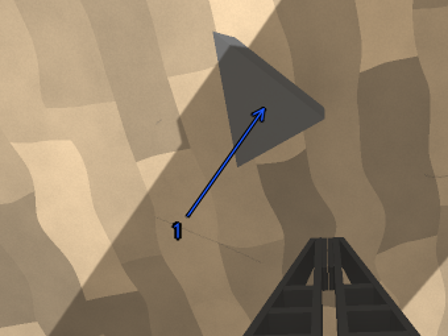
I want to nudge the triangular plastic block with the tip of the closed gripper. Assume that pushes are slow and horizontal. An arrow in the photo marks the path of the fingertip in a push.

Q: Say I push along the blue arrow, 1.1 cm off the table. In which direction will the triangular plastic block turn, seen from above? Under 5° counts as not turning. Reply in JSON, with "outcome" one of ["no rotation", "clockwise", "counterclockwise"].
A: {"outcome": "counterclockwise"}
